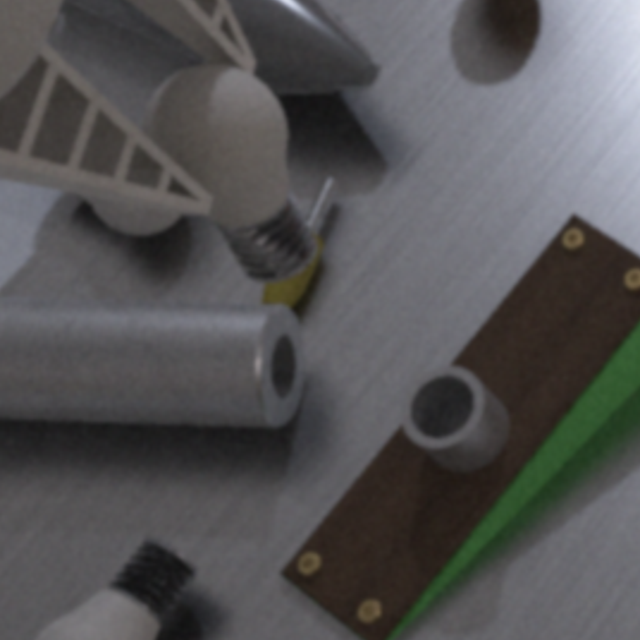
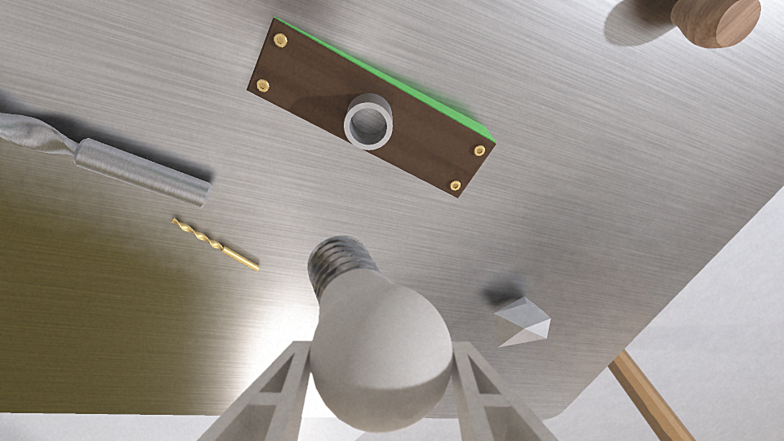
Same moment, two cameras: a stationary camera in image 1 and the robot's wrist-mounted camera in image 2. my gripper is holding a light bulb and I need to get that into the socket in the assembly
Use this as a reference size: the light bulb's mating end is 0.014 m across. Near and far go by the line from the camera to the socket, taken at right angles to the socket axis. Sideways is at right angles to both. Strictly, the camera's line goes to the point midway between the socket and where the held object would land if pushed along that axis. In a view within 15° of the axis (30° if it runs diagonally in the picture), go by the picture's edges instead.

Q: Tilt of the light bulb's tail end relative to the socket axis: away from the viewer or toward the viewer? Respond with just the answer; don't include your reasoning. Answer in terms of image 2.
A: toward
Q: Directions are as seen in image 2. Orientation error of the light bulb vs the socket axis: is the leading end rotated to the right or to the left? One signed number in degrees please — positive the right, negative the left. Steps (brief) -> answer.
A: Leading end at (337, 261)
30 mm back along its center line: (384, 359)
If it were straight, that would be at (318, 374)
The difference has a component of 63.1 px to the right
At about 6.32 px/mm, that's 63.1 / 6.32 = 10.0 mm
Its tail end leans asin(10.0 / 30) = 19° that way, so its leading end points to the left
Final answer: -19
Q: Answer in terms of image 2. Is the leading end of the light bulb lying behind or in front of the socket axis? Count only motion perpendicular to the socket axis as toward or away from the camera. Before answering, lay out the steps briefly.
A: Image 2: leading end at (337, 261), socket at (368, 126)
Image 1: leading end at (280, 257), socket at (442, 406)
Let g be the gap along the axis, d the offset away from image 2's camera, and s the offset to the right in image 2
s ≈ -2.9 mm
In image 2 it looks 29.5 mm out along the axis: 0.3 g + 0.95 d + 0.03 s = 29.5
In image 1 it looks 38.3 mm out along the axis: 0.53 g - 0.77 d + 0.37 s = 38.3
Solving: g = 81.9 mm, d = 5.3 mm
Final answer: behind
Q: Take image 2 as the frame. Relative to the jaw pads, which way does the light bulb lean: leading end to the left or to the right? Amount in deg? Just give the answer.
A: 20° left
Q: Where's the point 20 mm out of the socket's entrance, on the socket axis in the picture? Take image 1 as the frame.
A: (404, 371)
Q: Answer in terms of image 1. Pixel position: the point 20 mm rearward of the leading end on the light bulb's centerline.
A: (236, 173)
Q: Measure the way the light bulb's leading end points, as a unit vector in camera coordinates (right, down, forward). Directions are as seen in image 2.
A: [-0.36, -0.44, 0.83]
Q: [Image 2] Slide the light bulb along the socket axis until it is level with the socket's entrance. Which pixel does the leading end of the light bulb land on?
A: (358, 138)
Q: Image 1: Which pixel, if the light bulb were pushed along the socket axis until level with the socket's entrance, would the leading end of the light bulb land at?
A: (457, 424)
